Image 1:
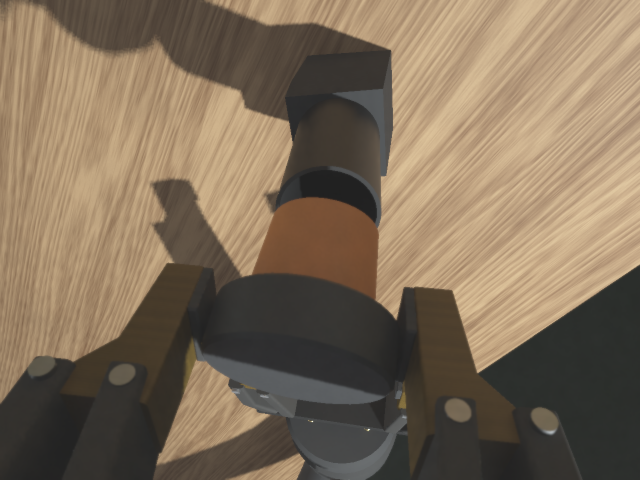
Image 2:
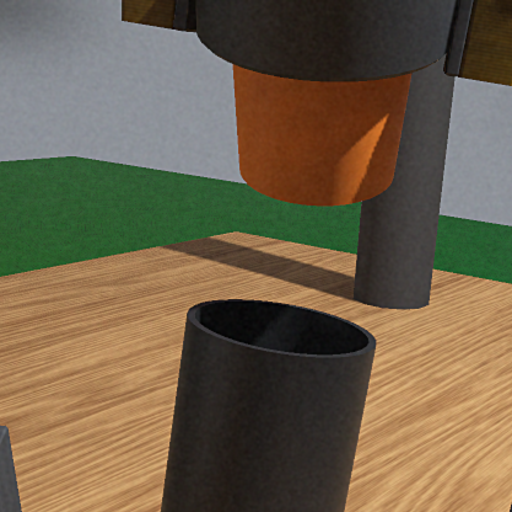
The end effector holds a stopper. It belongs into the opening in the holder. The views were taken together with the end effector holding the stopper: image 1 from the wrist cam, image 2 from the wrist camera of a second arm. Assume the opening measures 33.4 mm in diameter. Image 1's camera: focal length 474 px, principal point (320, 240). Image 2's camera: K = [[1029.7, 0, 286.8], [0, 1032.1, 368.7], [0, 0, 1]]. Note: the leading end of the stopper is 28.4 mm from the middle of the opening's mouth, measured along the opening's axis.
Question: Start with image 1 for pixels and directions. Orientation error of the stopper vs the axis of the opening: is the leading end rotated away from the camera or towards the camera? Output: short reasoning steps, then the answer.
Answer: If it were straight, the stopper would be seen about 37° from end-on
It's seen about 57° from end-on
Its tail end leans 57 - 37 = 20° away from the camera, so its leading end points towards the camera
Answer: Towards
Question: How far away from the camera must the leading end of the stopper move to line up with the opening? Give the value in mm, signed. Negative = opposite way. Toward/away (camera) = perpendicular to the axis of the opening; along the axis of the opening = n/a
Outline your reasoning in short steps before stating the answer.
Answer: Image 1: leading end at (325, 231), opening at (328, 212)
Image 2: leading end at (316, 170), opening at (282, 326)
Let g be the gap along the axis, d the offset away from image 1's camera, and s the offset to the right in image 1
s ≈ -0.2 mm
In image 1 it looks 5.2 mm out along the axis: 0.57 g + 0.82 d = 5.2
In image 2 it looks 30.9 mm out along the axis: 0.97 g - 0.26 d - 0.04 s = 30.9
Solving: g = 28.3 mm, d = -13.3 mm
Answer: +13.3
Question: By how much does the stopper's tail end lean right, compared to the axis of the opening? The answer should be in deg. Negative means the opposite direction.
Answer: -3
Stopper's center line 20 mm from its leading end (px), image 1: (311, 295)
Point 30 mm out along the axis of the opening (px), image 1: (320, 271)
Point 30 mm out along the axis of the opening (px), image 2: (308, 167)
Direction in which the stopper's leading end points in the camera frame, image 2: [-0.03, 0.80, 0.59]
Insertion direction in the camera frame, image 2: [-0.16, 0.94, 0.30]
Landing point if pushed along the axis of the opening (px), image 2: (293, 310)
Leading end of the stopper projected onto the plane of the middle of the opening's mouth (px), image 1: (332, 179)
